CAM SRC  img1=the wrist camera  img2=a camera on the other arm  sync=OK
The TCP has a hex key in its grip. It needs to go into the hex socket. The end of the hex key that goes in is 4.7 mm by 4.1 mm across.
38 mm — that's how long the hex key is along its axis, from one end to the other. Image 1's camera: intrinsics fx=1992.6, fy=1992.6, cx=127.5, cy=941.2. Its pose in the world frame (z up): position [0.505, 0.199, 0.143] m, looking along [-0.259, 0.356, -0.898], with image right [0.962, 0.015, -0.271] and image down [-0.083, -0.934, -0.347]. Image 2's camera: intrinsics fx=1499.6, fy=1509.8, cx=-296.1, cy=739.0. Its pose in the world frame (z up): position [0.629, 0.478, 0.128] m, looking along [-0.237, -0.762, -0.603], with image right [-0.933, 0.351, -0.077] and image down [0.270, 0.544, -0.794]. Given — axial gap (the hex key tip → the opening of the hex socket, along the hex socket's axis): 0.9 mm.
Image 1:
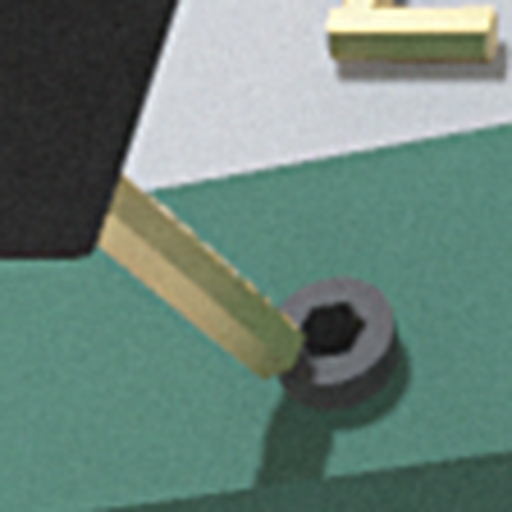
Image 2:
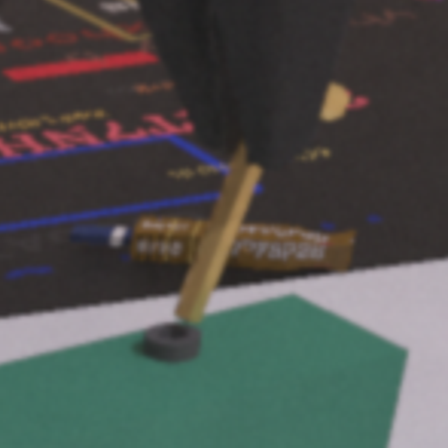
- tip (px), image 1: (278, 351)
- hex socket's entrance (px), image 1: (330, 330)
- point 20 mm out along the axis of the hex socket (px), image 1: (270, 123)
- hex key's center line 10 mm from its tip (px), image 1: (194, 279)
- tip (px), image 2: (185, 319)
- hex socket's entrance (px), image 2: (172, 333)
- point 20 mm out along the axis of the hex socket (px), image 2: (187, 205)
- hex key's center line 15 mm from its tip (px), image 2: (223, 224)
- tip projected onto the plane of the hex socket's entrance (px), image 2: (185, 325)
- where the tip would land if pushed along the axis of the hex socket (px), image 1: (281, 359)
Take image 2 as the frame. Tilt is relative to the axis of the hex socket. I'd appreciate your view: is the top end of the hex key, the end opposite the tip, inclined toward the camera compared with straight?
No
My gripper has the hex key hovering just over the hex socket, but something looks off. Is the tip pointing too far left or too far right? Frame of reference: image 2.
Too far left.
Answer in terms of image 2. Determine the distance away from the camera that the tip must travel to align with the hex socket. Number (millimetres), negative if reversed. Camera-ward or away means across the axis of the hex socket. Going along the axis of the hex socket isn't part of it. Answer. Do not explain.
-3.5
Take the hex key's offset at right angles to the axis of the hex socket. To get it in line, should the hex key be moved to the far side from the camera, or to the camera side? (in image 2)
To the camera side, 3.5 mm.
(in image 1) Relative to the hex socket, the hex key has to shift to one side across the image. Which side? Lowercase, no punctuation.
right
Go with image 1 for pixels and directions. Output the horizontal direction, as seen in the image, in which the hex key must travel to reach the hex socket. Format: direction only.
right
